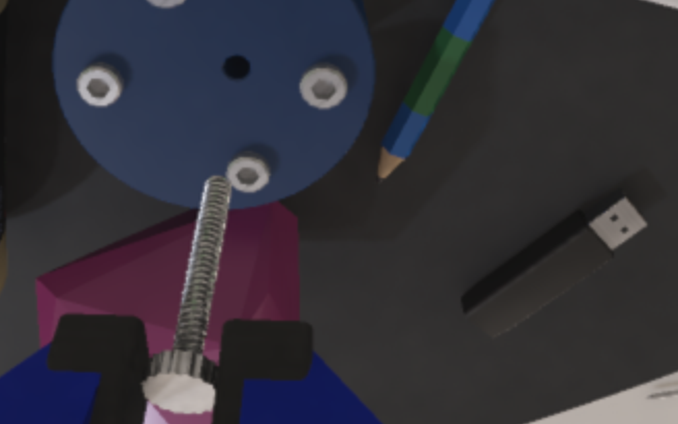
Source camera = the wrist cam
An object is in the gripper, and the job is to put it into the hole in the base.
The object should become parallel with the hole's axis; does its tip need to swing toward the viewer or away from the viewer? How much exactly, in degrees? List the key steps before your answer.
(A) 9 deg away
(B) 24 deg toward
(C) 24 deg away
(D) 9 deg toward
Tip at (219, 184)
20 mm back along its center line: (191, 331)
If it were straight, that would be at (198, 309)
The difference has a component of 25.0 px away from the viewer
At about 7.59 px/mm, that's 25.0 / 7.59 = 3.3 mm
Its tail end leans asin(3.3 / 20) = 9° that way, so its tip points toward the viewer
Answer: A
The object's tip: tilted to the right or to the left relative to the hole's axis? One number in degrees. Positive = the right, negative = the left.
1
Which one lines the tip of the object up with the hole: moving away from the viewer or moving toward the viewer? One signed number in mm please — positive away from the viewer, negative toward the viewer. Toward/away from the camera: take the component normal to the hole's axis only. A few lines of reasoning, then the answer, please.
Tip at (219, 184), hole at (236, 67)
Gap along the axis ≈ 31.9 mm
Pushed straight in, it lands at (240, 64)
Its miss has a component of 3.8 px toward the viewer
Scale that way ≈ 6.02 px/mm
Offset = 3.8 / 6.02 = 0.6 mm
Answer: 0.6
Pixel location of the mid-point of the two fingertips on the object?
(186, 348)
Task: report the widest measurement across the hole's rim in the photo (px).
27
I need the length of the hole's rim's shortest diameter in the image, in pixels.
24
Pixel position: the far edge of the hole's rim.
(234, 79)
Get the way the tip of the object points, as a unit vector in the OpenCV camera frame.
[0.08, -0.82, 0.56]
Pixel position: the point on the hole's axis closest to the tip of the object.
(214, 188)
